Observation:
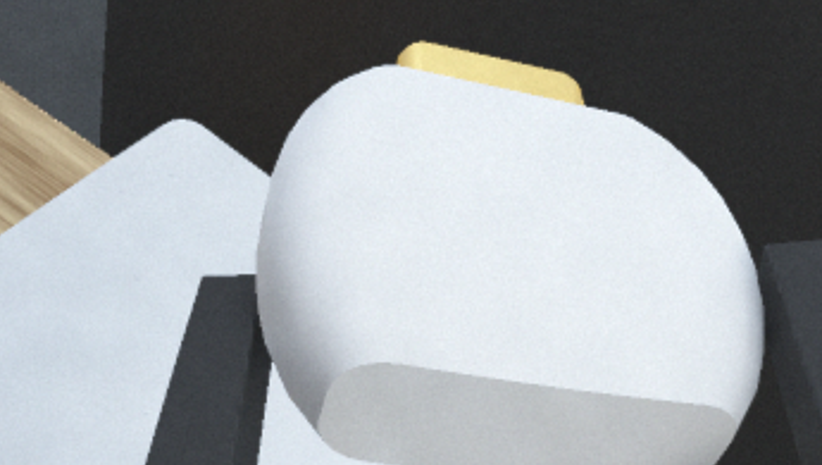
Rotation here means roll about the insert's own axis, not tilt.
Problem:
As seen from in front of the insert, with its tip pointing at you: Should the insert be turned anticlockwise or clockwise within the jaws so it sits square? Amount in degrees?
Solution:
Clockwise, 19°
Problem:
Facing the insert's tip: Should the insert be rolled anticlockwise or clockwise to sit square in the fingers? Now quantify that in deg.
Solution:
Clockwise, 19°
